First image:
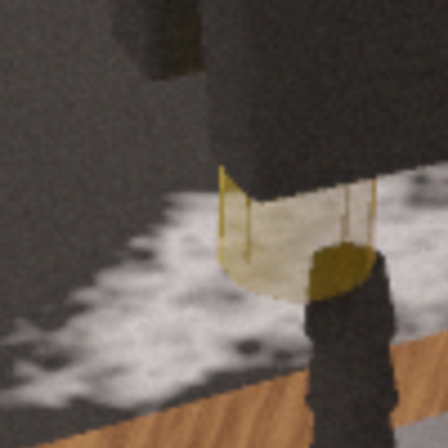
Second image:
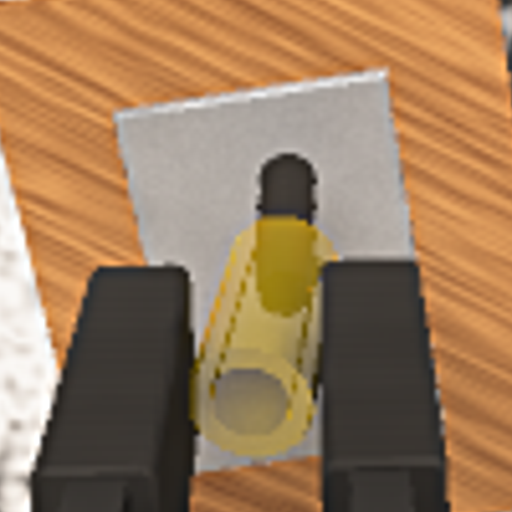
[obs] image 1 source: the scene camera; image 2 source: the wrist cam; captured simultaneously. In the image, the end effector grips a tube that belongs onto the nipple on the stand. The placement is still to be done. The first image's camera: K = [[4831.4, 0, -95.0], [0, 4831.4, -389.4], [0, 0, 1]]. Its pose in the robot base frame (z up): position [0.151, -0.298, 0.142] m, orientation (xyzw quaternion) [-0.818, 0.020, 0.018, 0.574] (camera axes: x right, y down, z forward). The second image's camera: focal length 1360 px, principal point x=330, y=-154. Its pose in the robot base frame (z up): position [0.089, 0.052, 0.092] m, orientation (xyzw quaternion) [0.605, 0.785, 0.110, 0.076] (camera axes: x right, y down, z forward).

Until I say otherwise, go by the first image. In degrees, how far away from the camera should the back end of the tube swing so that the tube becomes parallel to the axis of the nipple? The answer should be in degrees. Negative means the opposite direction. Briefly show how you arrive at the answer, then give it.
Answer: If it were straight, the tube would be seen about 62° from end-on
It's seen about 56° from end-on
Its back end leans 62 - 56 = 6° nearer to the camera, so its leading end points further from the camera
Answer: +6
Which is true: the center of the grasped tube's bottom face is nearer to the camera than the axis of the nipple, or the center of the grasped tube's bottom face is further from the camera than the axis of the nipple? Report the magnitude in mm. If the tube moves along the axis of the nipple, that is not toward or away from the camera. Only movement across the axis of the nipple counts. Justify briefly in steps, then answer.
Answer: The first image: leading end at x=295, y=258, nipple at x=348, y=259
The second image: leading end at x=284, y=263, nipple at x=284, y=294
Let g be the gap along the axis, d the offset away from the first image's camera, and s the offset to the right in the first image
s ≈ -4.6 mm
In the first image it looks 0.2 mm out along the axis: 0.89 g + 0.47 d = 0.2
In the second image it looks 0.0 mm across the axis (right is positive): 0.95 d - 0.3 s = 0.0
Solving: g = 1.0 mm, d = -1.5 mm
Answer: nearer, 1.5 mm
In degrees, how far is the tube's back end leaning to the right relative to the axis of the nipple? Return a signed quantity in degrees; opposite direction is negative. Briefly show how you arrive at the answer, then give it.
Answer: Leading end at x=295, y=258
10 mm back along its center line: x=298, y=160
If it were straight, that would be at x=292, y=154
The difference has a component of 6.2 px to the right
At about 11.78 px/mm, that's 6.2 / 11.78 = 0.5 mm
Its back end leans asin(0.5 / 10) = 3° that way, so its leading end points to the left
Answer: +3
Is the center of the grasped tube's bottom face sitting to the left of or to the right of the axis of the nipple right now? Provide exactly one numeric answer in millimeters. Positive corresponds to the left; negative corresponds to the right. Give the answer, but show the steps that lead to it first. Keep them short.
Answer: Leading end at x=295, y=258, nipple at x=348, y=259
Gap along the axis ≈ 1.0 mm
Pushed straight on, it lands at x=295, y=268
Its miss has a component of 53.3 px to the left
Scale that way ≈ 11.65 px/mm
Offset = 53.3 / 11.65 = 4.6 mm
Answer: +4.6
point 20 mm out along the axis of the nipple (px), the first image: x=343, y=49
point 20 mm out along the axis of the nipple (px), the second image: x=280, y=401
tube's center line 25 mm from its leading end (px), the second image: x=250, y=400
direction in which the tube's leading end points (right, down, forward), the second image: [0.11, -0.27, 0.96]
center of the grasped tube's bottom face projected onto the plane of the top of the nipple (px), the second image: x=285, y=259
